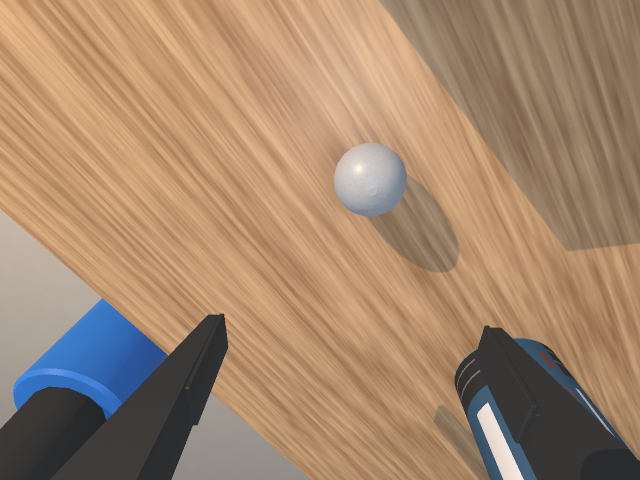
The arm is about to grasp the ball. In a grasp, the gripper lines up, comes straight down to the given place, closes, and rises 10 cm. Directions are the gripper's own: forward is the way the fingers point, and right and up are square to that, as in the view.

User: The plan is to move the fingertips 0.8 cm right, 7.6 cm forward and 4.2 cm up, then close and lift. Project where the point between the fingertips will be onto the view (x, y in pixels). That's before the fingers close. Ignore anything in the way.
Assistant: [366, 176]

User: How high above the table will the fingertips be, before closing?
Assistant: 1.2 cm

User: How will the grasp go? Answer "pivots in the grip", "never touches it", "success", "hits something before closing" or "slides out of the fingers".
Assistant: success

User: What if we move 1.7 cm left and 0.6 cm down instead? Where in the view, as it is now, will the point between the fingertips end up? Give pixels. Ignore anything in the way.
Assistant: [307, 345]

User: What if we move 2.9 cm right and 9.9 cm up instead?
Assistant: [491, 42]
